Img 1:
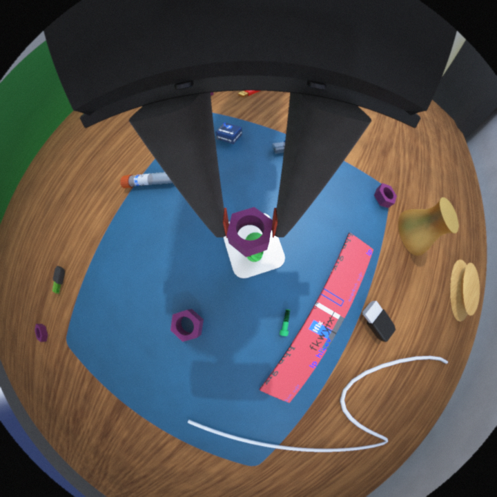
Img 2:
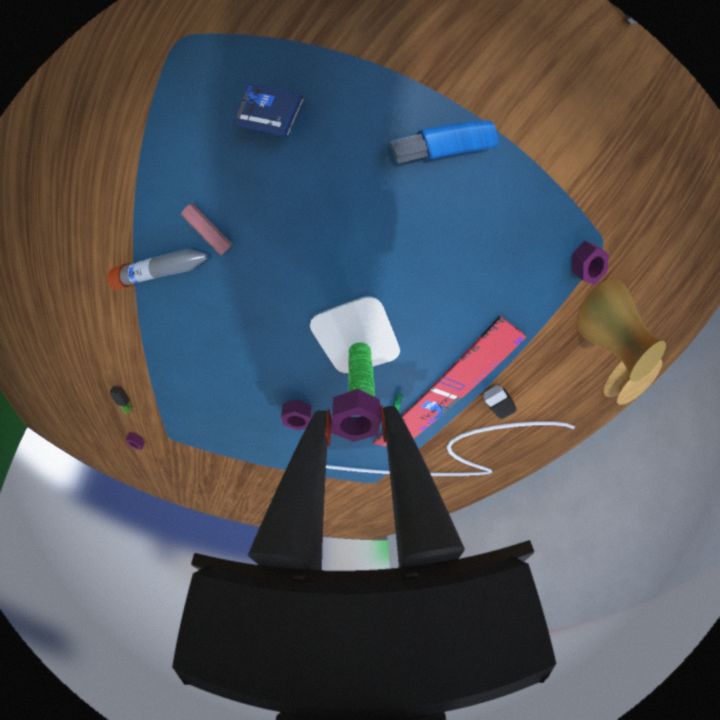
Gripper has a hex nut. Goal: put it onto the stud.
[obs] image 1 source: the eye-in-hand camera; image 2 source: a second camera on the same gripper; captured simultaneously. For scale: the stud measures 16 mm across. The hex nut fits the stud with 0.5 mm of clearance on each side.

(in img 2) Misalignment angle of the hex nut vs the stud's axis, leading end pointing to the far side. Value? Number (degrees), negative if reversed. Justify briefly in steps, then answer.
If it were straight, the hex nut would be seen about 53° from end-on
It's seen about 47° from end-on
Its tail end leans 53 - 47 = 6° to the near side, so its leading end points to the far side
=> +6
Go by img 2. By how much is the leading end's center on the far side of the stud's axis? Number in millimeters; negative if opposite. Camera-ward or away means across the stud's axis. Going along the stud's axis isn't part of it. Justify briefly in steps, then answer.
Img 2: leading end at [355, 407], stud at [361, 394]
Img 1: leading end at [249, 236], stud at [255, 242]
Let g be the gap along the axis, d the offset away from img 2's camera, and s the offset to the right in img 2
s ≈ -4.1 mm
In img 2 it looks 6.9 mm out along the axis: 0.77 g + 0.63 d + 0.01 s = 6.9
In img 1 it looks 3.3 mm out along the axis: 0.27 g - 0.96 d + 0.05 s = 3.3
Solving: g = 9.8 mm, d = -0.9 mm
=> -0.9
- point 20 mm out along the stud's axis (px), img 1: [256, 233]
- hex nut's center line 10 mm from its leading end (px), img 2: [355, 420]
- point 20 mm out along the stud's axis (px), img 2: [363, 422]
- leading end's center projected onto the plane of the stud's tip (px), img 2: [354, 394]
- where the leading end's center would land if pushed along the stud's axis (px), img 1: [249, 240]
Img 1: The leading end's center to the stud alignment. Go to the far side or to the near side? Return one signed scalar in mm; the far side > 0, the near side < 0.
-0.9
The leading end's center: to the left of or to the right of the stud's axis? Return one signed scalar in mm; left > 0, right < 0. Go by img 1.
+4.0
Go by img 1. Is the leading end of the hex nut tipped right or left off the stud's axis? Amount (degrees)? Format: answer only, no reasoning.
0°
